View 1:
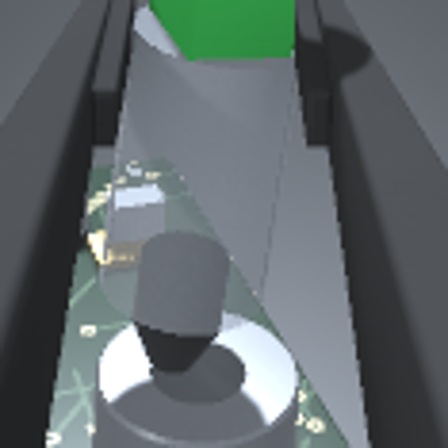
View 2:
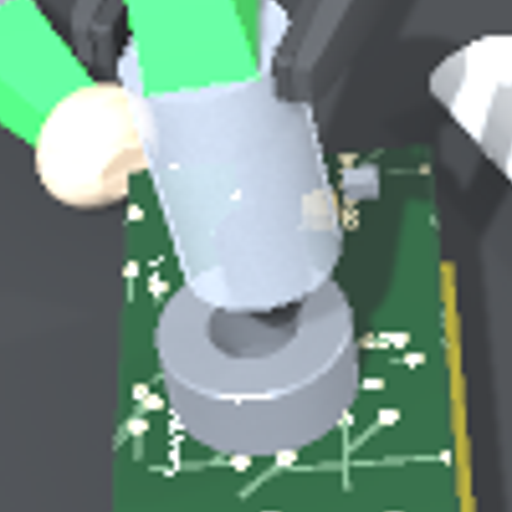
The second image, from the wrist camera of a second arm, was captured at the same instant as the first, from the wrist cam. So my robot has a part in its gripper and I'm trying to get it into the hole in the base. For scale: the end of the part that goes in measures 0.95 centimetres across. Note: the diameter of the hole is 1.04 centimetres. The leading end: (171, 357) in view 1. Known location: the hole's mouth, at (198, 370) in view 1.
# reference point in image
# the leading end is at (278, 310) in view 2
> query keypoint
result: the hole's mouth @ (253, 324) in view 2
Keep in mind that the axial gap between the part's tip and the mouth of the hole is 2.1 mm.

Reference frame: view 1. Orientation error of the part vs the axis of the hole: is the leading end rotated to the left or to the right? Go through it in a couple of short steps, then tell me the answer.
Leading end at (171, 357)
30 mm back along its center line: (209, 93)
If it were straight, that would be at (184, 92)
The difference has a component of 25.0 px to the right
At about 9.71 px/mm, that's 25.0 / 9.71 = 2.6 mm
Its tail end leans asin(2.6 / 30) = 5° that way, so its leading end points to the left
=> Left
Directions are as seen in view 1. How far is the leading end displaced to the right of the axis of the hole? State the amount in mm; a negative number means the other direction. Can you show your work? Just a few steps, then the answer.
Leading end at (171, 357), hole at (198, 370)
Gap along the axis ≈ 2.1 mm
Pushed straight in, it lands at (170, 375)
Its miss has a component of 27.6 px to the left
Scale that way ≈ 9.34 px/mm
Offset = 27.6 / 9.34 = 3.0 mm
=> -3.0
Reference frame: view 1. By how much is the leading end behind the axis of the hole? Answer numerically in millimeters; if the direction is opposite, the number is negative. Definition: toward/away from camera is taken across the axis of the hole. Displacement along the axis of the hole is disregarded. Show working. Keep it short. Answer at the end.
View 1: leading end at (171, 357), hole at (198, 370)
View 2: leading end at (278, 310), hole at (253, 324)
Let g be the gap along the axis, d the offset away from view 1's camera, and s the offset to the right in view 1
s ≈ -3.0 mm
In view 1 it looks 1.1 mm out along the axis: 0.81 g + 0.59 d + 0.01 s = 1.1
In view 2 it looks 1.1 mm out along the axis: 0.7 g - 0.63 d + 0.33 s = 1.1
Solving: g = 2.1 mm, d = -1.0 mm
=> -1.0
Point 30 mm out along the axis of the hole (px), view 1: (212, 108)
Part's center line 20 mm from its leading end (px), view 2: (239, 174)
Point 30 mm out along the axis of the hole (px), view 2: (215, 118)
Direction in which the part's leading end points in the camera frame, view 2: [0.16, 0.61, 0.77]
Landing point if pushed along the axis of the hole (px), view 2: (280, 323)
